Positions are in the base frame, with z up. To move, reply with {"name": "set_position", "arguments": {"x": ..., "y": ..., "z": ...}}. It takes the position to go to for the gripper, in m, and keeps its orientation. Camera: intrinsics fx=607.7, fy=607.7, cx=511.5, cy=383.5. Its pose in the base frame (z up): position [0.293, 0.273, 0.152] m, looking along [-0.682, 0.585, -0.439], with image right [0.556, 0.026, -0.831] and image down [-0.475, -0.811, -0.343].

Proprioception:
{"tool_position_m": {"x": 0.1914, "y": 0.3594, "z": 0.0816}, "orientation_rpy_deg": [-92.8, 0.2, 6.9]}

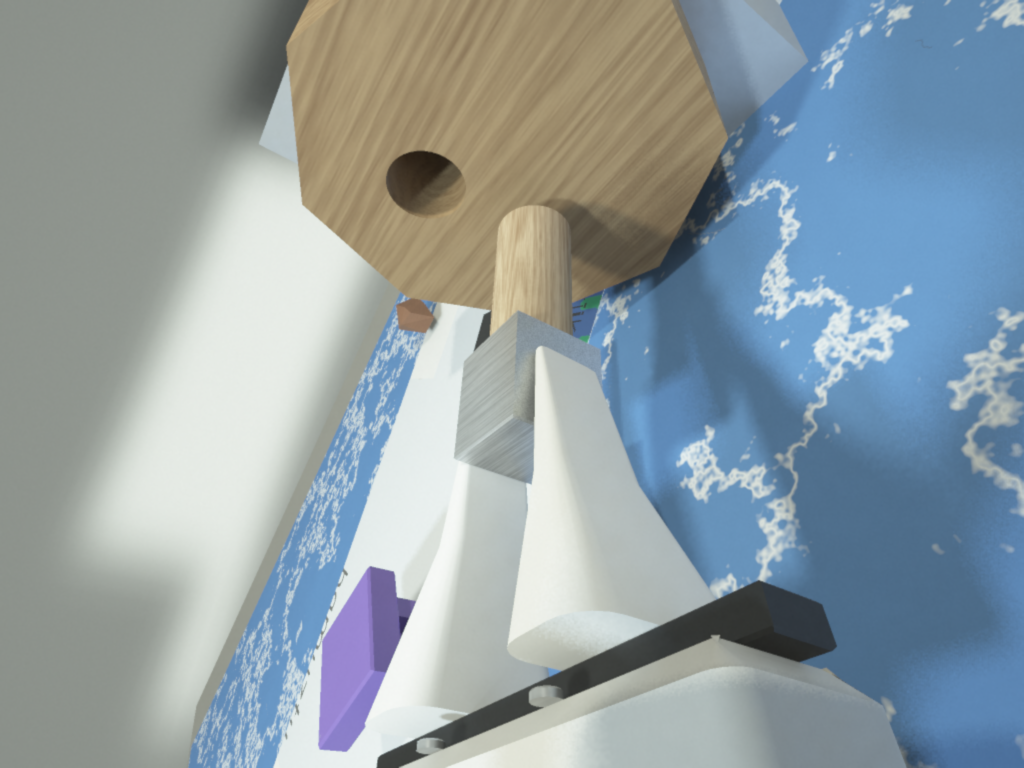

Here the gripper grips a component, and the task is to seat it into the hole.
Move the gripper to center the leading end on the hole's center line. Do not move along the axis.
{"name": "set_position", "arguments": {"x": 0.1793, "y": 0.3594, "z": 0.1131}}
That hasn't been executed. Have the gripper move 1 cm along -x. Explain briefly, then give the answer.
Now at {"x": 0.1914, "y": 0.3594, "z": 0.0816}
Move by {"x": -0.0100, "y": 0.0000, "z": 0.0000}
x: 0.1914 - 0.0100 = 0.1814
y: 0.3594 + 0.0000 = 0.3594
z: 0.0816 + 0.0000 = 0.0816
Answer: {"name": "set_position", "arguments": {"x": 0.1814, "y": 0.3594, "z": 0.0816}}
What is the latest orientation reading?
[-92.8, 0.2, 6.9]
